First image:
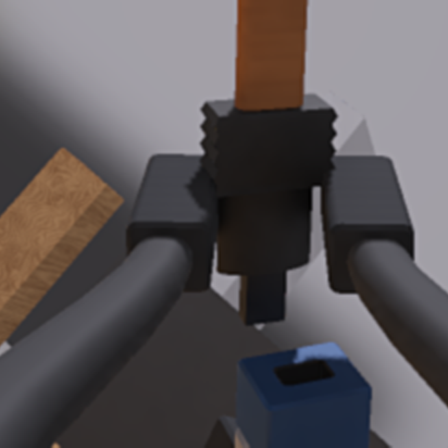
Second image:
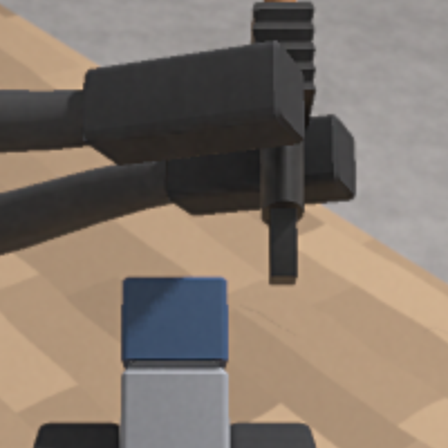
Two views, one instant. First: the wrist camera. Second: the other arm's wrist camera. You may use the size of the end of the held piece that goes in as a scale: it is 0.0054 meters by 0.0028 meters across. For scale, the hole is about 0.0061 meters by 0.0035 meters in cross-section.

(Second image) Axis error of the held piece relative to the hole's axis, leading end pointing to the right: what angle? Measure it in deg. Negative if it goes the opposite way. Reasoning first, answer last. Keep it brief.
Leading end at [283, 281]
30 mm back along its center line: [279, 10]
If it were straight, that would be at [277, 10]
The difference has a component of 2.1 px to the right
At about 9.2 px/mm, that's 2.1 / 9.2 = 0.2 mm
Its rear end leans asin(0.2 / 30) = 0° that way
Answer: 0
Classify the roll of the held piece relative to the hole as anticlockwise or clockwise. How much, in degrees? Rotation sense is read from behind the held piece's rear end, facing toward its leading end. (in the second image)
clockwise, 2°
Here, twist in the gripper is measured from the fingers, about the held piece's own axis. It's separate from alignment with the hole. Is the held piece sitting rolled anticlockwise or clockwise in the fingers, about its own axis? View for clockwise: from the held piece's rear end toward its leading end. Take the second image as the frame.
anticlockwise
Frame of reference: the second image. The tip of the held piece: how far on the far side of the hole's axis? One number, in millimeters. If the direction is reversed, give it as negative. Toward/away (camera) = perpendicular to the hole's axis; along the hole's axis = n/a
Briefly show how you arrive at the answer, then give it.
The second image: leading end at [283, 281], hole at [174, 287]
The first image: leading end at [261, 318], hole at [303, 372]
Let g be the gap along the axis, d the offset away from the second image's camera, and s the offset to the right in the second image
s ≈ 11.2 mm
In the second image it looks 0.6 mm out along the axis: 0.98 g - 0.17 d + 0.01 s = 0.6
In the first image it looks -5.5 mm across the axis (right is positive): -0.92 d - 0.38 s = -5.5
Solving: g = 0.7 mm, d = 1.4 mm
Answer: 1.4
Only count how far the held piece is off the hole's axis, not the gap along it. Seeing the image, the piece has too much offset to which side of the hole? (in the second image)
The right
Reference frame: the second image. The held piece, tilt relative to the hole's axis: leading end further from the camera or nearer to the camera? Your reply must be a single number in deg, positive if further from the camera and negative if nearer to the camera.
0
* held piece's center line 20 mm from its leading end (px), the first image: [267, 166]
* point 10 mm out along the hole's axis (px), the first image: [307, 292]
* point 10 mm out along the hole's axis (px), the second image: [174, 193]
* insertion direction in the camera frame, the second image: [0.00, 0.97, -0.22]
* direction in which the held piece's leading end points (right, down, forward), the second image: [-0.01, 0.98, -0.22]
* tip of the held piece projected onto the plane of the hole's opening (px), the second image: [283, 289]
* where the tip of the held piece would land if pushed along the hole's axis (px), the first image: [261, 324]
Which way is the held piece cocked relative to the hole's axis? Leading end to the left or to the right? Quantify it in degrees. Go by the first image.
0°
